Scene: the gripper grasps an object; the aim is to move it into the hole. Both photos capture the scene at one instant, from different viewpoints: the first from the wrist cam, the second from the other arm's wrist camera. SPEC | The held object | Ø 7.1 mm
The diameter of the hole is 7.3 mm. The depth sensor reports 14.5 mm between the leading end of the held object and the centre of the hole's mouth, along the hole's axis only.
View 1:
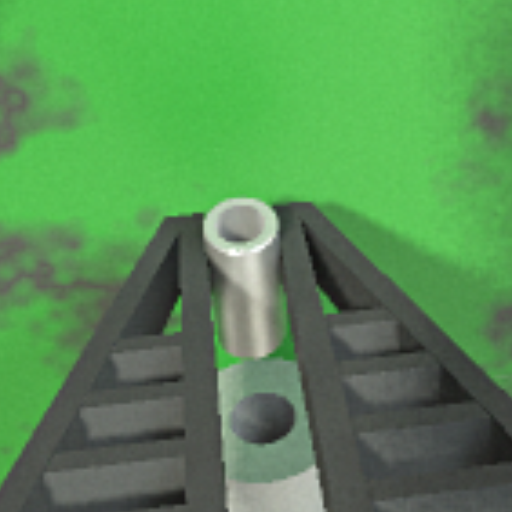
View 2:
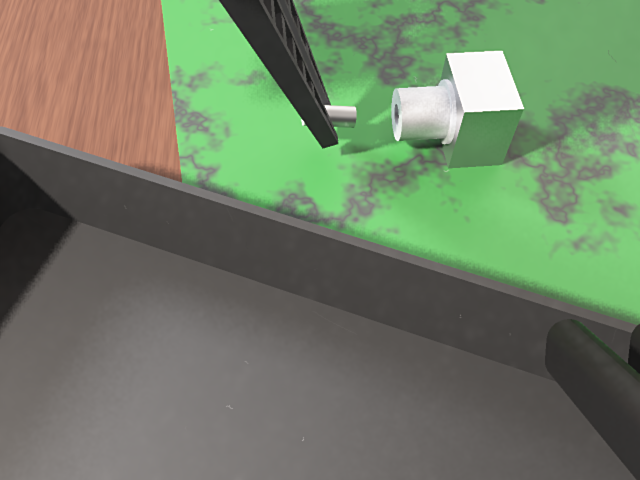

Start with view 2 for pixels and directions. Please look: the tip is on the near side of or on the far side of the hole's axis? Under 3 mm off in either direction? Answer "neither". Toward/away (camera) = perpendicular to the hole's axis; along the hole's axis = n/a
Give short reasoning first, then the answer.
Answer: View 2: tip at [353, 117], hole at [396, 114]
View 1: tip at [251, 330], hole at [263, 418]
Let g be the gap along the axis, d the offset away from view 2's camera, and s the offset downward in view 2
s ≈ -0.1 mm
In view 2 it looks 14.1 mm out along the axis: 0.98 g + 0.2 d = 14.1
In view 1 it looks -0.3 mm across the axis (right is positive): 0.68 d - 0.73 s = -0.3
Solving: g = 14.5 mm, d = -0.5 mm
=> neither

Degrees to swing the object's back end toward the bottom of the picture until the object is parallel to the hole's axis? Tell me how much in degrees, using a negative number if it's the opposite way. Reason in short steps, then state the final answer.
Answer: Tip at [353, 117]
10 mm back along its center line: [324, 115]
If it were straight, that would be at [324, 118]
The difference has a component of 2.8 px toward the top of the picture
At about 3.08 px/mm, that's 2.8 / 3.08 = 0.9 mm
Its back end leans asin(0.9 / 10) = 5° that way, so its tip points toward the bottom of the picture
=> 5

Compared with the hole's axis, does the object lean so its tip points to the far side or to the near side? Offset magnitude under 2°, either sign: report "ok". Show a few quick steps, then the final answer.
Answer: If it were straight, the object would be seen about 82° from end-on
It's seen about 77° from end-on
Its back end leans 82 - 77 = 5° to the near side, so its tip points to the far side
=> far side

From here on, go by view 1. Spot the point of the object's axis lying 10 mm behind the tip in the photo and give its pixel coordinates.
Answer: [245, 270]

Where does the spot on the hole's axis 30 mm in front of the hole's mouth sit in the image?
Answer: [242, 215]

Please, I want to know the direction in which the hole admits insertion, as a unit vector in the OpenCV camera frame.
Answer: [0.03, 0.78, 0.62]

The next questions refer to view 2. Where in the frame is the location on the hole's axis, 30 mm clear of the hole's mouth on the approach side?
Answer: [307, 120]

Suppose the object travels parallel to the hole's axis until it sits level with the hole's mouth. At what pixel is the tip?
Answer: [396, 114]

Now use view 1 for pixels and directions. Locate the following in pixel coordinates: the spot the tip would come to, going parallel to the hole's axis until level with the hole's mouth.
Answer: [260, 421]

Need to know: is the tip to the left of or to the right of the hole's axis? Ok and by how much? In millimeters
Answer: left, 0.3 mm
